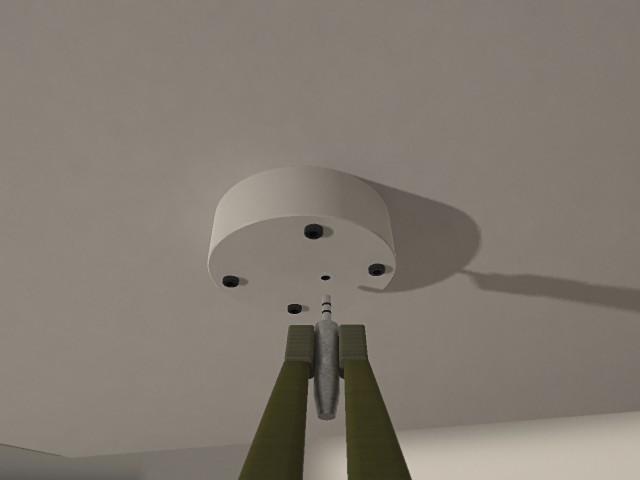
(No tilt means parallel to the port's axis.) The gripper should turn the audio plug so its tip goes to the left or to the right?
So the tip goes to the left.

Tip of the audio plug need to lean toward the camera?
Yes

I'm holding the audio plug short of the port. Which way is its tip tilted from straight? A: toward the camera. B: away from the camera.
B

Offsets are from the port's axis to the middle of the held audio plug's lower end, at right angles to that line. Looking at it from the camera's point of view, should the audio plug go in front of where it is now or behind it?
front

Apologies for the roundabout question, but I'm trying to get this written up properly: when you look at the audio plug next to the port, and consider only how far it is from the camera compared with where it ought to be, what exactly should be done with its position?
Move it closer to the camera
